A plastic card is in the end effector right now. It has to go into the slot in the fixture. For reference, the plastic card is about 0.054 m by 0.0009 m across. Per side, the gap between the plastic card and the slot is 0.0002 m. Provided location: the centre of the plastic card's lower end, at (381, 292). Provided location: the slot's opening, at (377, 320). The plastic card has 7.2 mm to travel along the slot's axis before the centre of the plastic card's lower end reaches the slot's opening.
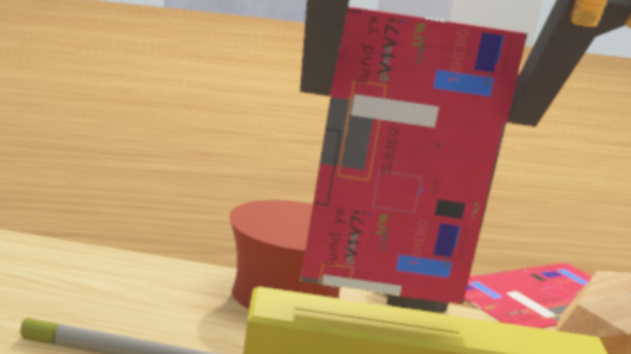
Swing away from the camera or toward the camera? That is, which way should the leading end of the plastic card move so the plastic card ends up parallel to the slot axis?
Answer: Away
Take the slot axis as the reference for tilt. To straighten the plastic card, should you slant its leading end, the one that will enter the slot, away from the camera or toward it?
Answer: away
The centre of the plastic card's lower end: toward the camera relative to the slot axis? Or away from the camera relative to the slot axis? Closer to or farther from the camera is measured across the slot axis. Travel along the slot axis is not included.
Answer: Away
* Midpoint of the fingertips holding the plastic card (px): (419, 95)
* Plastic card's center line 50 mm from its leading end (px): (411, 141)
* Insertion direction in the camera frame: [-0.13, 0.86, 0.49]
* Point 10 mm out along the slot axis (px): (382, 292)
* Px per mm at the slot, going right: 3.1
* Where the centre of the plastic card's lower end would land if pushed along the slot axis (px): (377, 312)
